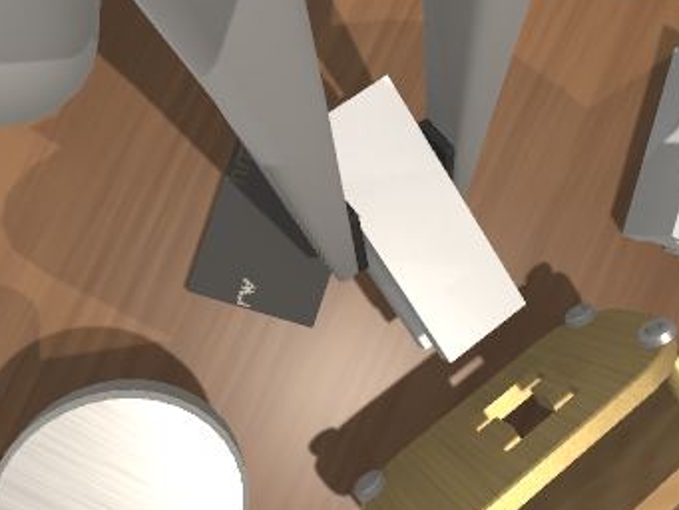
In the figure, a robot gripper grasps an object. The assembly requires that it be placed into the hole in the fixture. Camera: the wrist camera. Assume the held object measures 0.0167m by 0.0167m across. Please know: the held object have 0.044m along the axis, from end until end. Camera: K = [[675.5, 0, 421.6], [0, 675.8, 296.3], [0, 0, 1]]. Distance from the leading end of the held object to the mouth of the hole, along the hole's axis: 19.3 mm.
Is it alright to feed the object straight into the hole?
Yes. It's lined up and straight, so push it straight in.
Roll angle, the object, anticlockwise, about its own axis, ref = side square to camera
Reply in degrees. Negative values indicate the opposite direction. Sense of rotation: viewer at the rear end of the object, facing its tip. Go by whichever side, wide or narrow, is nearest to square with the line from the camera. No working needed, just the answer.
+15
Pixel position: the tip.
(469, 325)
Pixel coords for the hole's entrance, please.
(521, 407)
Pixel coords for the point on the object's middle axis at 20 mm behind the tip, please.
(410, 233)
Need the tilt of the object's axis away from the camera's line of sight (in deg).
70
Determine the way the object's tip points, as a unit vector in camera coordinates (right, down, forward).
[0.53, 0.80, 0.27]
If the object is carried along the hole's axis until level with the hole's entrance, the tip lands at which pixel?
(521, 407)
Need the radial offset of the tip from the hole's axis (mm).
0.2
